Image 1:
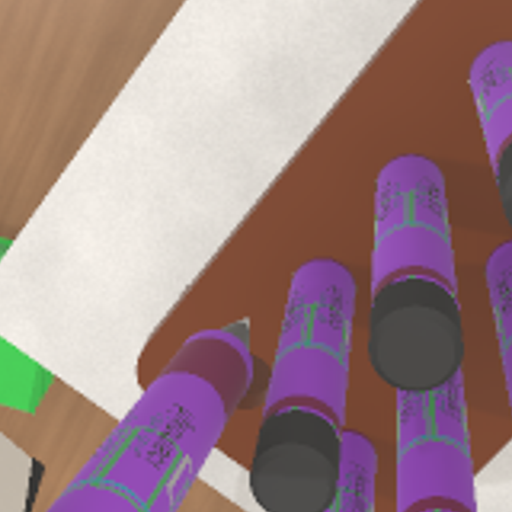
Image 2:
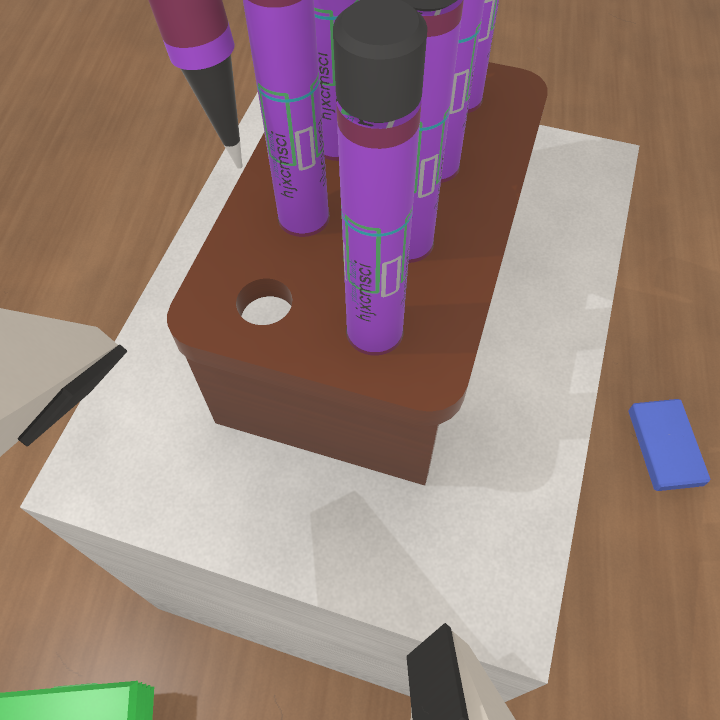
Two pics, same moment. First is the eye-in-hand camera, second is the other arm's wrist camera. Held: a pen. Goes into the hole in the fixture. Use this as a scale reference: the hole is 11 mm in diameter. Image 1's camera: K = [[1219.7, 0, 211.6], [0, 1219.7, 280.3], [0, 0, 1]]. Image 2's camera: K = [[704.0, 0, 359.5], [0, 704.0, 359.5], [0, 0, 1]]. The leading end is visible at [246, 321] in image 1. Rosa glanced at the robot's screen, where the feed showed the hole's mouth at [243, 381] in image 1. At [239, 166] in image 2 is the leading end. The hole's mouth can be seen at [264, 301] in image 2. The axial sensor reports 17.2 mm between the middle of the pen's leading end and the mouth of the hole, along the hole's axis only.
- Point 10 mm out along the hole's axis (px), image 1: [236, 407]
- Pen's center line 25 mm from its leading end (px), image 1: [212, 370]
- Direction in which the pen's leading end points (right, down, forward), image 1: [0.21, -0.24, 0.95]
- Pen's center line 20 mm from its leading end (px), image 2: [208, 70]
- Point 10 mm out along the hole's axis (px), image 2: [257, 270]
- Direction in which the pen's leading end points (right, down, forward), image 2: [0.12, 0.57, 0.81]
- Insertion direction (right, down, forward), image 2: [0.01, 0.50, 0.87]
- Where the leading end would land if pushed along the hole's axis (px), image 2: [252, 227]
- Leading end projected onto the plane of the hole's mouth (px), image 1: [258, 281]
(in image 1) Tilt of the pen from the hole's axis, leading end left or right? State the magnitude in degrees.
6° right
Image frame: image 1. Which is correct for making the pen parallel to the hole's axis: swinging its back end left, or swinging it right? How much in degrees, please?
6° right
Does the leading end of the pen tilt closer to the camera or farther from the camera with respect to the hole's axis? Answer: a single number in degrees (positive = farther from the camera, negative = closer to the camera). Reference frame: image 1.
6
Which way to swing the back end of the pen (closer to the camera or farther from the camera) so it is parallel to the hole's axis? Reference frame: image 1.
Farther
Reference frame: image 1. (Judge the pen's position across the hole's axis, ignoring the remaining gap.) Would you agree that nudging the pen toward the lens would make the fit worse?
Yes
